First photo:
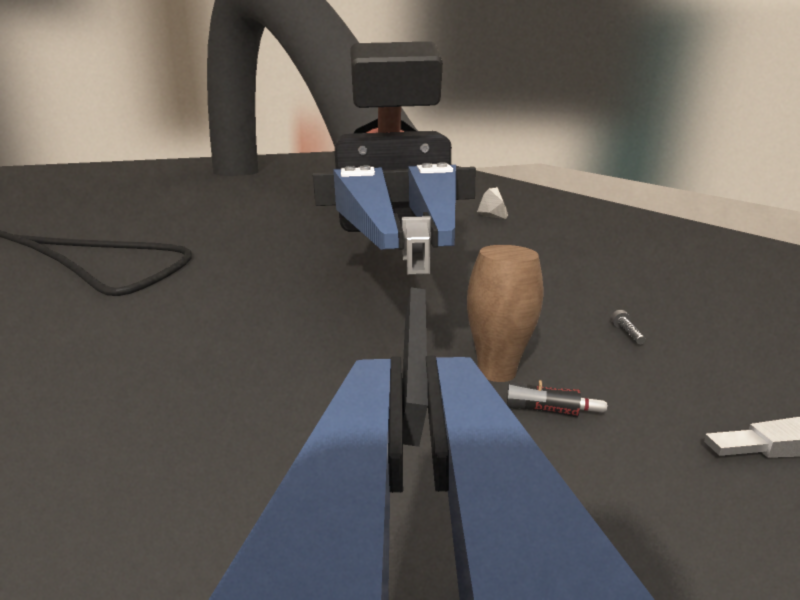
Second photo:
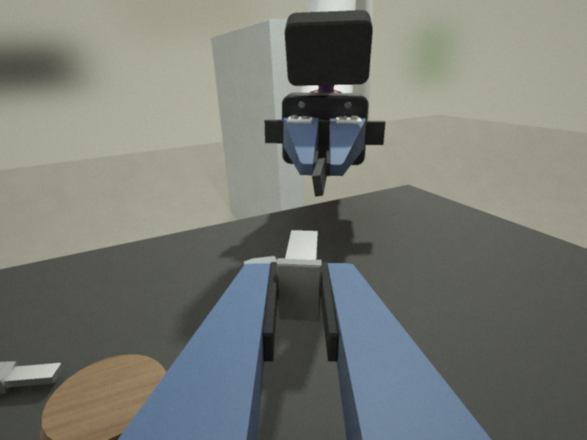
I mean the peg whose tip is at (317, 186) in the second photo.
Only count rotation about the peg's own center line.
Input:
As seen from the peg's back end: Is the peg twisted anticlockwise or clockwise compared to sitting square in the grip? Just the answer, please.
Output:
clockwise
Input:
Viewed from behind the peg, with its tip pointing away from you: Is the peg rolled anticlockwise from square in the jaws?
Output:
no
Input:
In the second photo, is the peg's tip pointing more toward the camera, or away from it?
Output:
toward
